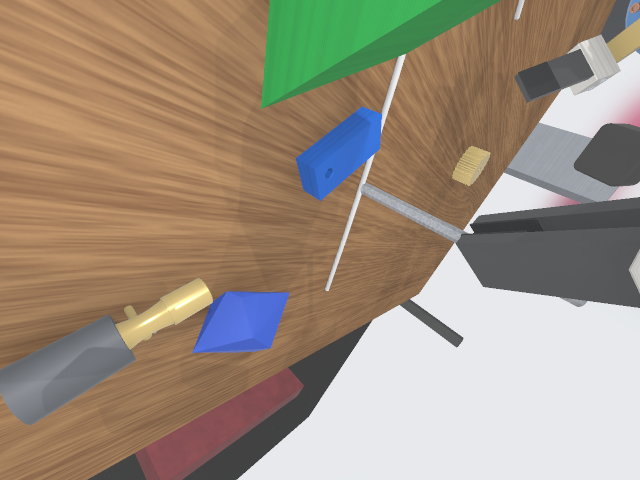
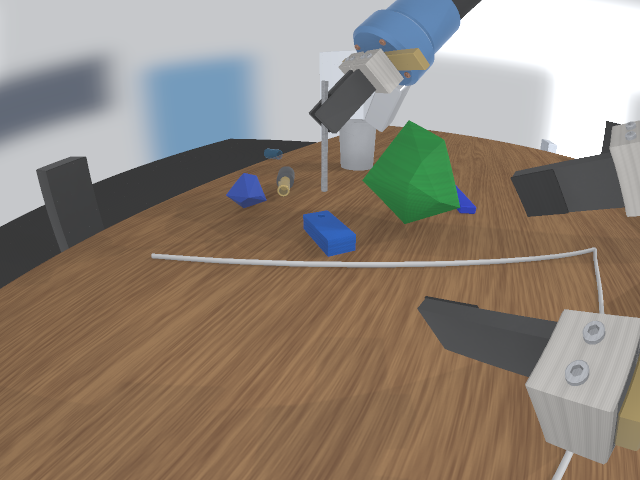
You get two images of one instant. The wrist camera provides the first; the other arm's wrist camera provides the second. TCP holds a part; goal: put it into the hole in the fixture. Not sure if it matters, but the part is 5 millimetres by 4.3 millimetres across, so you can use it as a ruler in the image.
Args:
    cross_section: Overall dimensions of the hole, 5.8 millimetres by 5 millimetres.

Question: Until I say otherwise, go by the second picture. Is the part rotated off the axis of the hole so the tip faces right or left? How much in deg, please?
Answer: Left, 1 degree
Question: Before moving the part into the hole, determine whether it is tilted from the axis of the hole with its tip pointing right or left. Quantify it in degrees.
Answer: Left, 1 degree
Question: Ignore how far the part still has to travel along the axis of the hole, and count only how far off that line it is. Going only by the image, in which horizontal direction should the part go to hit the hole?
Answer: Leftward
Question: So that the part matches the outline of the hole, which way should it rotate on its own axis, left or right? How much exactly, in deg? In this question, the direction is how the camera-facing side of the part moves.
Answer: Unclear from this view: somewhere between 27 degrees left and 5 degrees right. I'd look again from closer, or from another side.
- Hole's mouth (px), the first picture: (329, 173)
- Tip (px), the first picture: (363, 187)
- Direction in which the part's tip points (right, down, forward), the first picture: [-0.71, -0.51, 0.48]
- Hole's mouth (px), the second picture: (321, 215)
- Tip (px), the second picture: (324, 190)
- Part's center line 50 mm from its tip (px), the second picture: (324, 123)
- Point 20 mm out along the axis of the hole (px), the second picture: (320, 190)
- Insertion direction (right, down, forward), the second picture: [0.01, 0.88, 0.47]
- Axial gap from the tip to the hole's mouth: 19.7 mm
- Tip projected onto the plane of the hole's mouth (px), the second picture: (324, 215)
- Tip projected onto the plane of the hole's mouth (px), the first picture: (329, 169)
